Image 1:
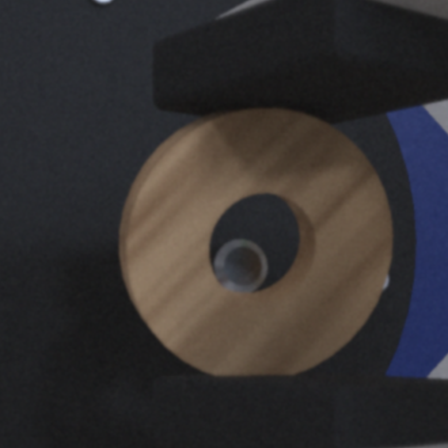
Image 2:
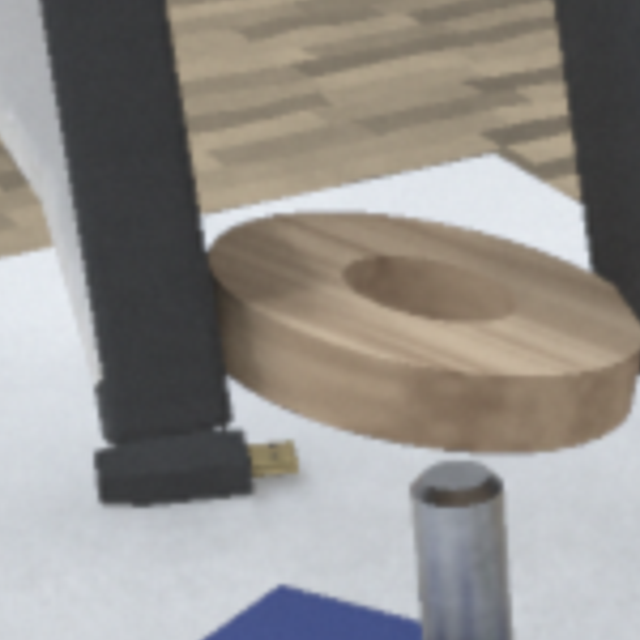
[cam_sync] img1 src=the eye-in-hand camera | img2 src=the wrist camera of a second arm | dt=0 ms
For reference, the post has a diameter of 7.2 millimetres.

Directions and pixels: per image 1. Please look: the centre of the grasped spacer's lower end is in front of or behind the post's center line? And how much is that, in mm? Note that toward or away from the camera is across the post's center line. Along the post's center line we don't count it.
1.3 mm in front

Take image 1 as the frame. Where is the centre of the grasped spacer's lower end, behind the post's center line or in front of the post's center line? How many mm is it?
1.3 mm in front

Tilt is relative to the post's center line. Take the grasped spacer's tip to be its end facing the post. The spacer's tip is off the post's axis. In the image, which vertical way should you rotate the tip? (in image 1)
Down

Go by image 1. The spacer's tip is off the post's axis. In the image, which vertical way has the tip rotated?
Up

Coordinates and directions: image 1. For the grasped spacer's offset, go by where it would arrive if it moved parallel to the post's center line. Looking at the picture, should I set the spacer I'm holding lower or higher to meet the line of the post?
lower

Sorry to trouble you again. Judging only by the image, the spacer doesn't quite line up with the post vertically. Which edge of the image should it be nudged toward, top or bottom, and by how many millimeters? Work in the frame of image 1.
Bottom, 2.9 mm

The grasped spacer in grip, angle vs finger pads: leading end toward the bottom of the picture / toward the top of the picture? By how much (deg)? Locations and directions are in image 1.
13 degrees up
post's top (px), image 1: (243,266)
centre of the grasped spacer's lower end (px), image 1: (249,240)
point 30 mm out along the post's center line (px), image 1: (320,250)
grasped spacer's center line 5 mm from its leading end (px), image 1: (260,247)
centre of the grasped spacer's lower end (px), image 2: (418,365)
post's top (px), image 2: (456,474)
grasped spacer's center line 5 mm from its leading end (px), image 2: (429,301)
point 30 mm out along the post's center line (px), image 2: (427,86)
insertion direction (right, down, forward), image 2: [0.00, 0.84, 0.54]
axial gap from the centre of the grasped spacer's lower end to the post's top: 10.1 mm
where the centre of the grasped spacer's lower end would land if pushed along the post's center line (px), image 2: (428,490)
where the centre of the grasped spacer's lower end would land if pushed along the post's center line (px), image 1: (228,246)

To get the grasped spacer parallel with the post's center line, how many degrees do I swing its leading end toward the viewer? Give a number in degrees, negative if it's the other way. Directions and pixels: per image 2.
-2

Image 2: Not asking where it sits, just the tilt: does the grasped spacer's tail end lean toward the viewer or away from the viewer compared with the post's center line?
away
